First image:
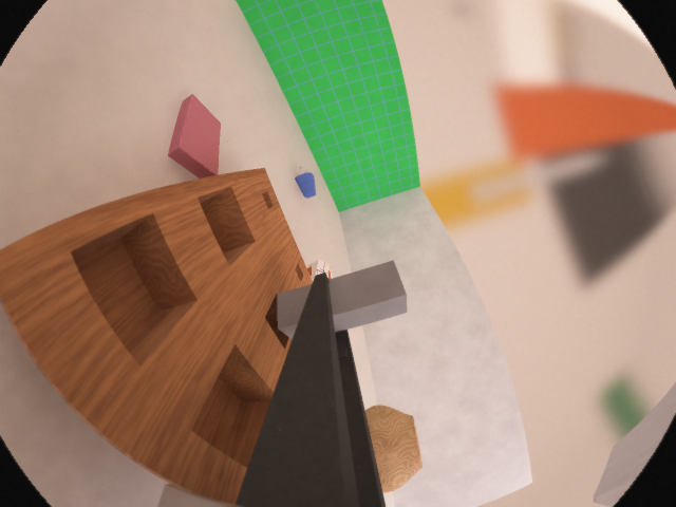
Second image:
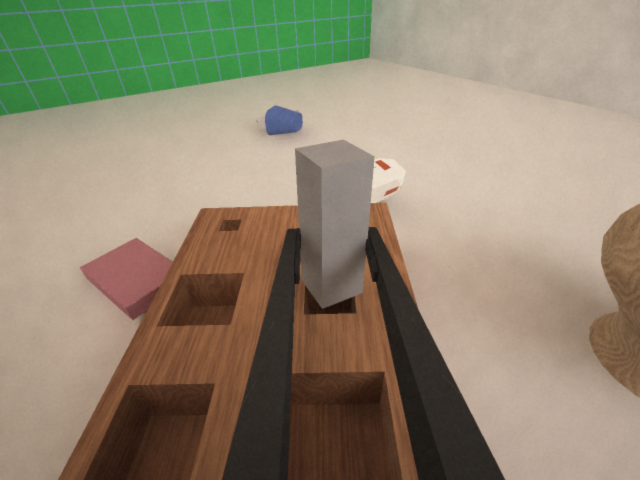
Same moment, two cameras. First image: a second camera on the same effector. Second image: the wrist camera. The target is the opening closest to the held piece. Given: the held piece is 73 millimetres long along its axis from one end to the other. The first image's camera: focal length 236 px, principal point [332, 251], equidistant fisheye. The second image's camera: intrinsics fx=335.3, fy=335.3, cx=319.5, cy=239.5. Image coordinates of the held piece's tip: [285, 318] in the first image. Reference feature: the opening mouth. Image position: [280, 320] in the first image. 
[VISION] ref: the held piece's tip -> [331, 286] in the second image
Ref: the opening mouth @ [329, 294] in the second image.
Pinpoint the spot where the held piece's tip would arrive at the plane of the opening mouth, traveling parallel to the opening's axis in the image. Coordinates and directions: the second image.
[331, 289]

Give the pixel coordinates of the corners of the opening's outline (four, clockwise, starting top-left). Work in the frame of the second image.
[305, 277], [352, 276], [356, 313], [303, 314]

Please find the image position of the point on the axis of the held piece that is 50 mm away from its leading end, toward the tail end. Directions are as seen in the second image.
[332, 202]

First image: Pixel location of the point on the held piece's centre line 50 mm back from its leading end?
[363, 298]

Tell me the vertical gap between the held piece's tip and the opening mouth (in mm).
2.4 mm

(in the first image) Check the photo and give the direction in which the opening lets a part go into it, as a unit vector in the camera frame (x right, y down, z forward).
[-0.94, 0.30, 0.18]

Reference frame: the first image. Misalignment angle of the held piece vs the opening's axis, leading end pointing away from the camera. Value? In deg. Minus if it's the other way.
-3

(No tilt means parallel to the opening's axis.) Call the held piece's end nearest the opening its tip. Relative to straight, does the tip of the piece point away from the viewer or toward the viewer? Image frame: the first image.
toward

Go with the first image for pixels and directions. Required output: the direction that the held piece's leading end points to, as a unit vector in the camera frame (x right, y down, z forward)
[-0.95, 0.29, 0.12]

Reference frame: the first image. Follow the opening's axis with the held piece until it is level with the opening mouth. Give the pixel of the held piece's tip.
[282, 318]

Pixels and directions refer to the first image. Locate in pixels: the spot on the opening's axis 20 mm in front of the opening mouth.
[310, 313]

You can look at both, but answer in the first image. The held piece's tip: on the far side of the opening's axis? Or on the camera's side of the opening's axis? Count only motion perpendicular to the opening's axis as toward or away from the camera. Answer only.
Far side

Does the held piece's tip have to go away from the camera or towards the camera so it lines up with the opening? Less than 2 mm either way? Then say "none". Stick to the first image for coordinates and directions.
Towards

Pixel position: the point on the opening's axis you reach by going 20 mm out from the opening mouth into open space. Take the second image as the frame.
[328, 265]

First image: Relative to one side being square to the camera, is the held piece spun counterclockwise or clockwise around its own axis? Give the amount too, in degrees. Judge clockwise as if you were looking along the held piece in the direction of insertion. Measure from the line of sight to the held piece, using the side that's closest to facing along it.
Clockwise, 29°

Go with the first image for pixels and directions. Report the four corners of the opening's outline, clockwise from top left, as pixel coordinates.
[276, 292], [293, 323], [285, 349], [264, 317]

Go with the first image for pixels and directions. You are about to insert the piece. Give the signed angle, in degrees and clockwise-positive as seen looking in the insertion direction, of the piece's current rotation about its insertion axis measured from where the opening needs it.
-28°

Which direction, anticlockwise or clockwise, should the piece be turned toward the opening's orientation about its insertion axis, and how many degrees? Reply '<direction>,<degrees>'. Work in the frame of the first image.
clockwise,28

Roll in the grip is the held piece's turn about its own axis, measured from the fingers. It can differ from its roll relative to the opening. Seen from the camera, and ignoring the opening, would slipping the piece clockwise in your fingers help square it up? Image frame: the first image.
Yes

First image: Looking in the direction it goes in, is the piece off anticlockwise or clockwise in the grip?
anticlockwise

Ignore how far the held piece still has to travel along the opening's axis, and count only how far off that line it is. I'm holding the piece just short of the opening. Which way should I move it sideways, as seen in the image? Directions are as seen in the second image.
Left.

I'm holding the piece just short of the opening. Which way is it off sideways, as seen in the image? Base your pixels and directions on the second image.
Right.

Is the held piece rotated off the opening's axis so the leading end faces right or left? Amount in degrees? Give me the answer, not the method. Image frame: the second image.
Left, 2°

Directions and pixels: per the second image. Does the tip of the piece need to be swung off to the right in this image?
Yes.
